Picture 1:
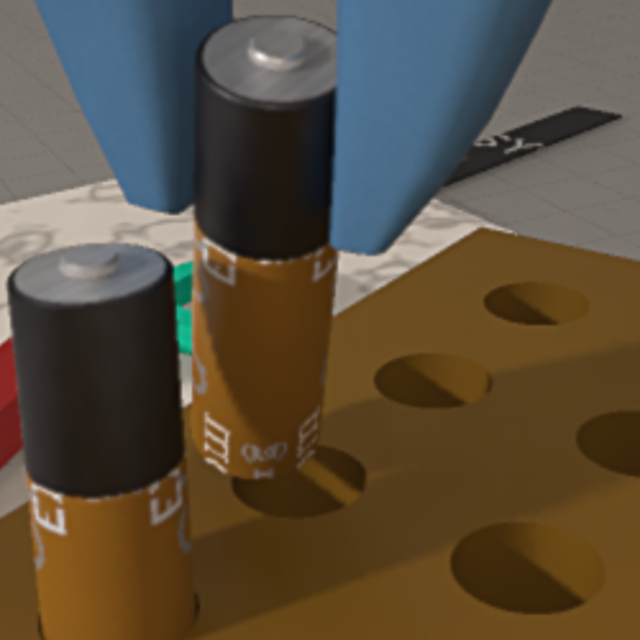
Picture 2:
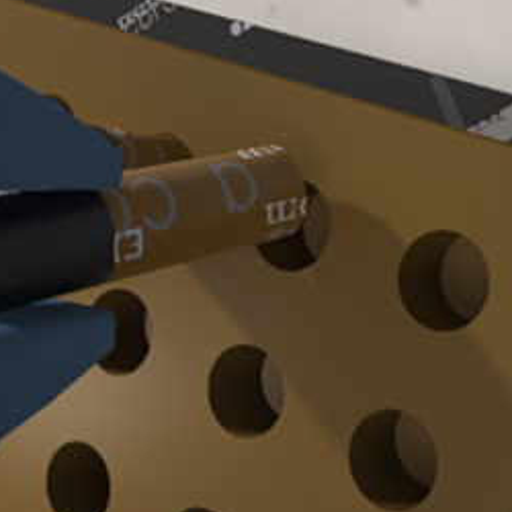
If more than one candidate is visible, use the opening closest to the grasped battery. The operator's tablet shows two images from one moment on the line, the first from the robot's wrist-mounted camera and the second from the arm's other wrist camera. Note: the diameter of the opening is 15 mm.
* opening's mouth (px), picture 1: (299, 479)
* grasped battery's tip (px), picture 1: (256, 428)
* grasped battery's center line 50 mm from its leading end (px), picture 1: (277, 56)
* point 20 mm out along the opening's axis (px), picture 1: (293, 311)
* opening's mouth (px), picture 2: (290, 224)
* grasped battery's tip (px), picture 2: (277, 190)
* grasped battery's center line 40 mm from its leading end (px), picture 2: (30, 246)
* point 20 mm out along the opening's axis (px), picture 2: (212, 223)
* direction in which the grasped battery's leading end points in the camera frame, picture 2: [0.68, -0.15, 0.72]
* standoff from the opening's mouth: 5.0 mm
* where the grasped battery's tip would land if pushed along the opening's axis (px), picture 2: (295, 191)
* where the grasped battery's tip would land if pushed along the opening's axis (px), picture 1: (257, 468)
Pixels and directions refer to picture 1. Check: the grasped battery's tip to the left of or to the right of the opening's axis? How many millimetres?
left, 4.5 mm
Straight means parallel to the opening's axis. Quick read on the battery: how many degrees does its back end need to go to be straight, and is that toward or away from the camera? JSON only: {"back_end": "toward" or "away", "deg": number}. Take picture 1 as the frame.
{"back_end": "away", "deg": 21}
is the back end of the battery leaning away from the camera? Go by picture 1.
no
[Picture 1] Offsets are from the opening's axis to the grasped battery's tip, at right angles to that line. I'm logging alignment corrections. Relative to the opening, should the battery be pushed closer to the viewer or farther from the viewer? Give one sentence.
It should be pushed closer to the viewer.
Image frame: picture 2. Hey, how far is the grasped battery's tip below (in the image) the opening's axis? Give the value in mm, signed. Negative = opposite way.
-5.2
